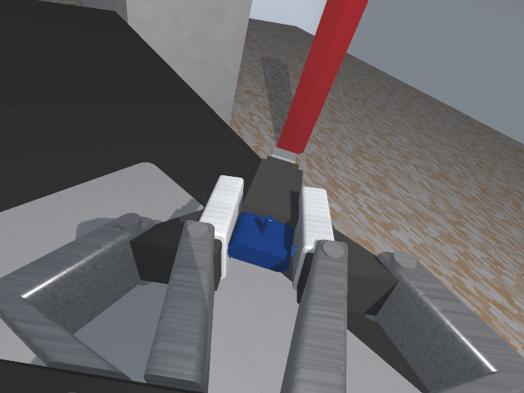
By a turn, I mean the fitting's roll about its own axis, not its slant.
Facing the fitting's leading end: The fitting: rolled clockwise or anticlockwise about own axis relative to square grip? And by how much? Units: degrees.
Anticlockwise, 9°
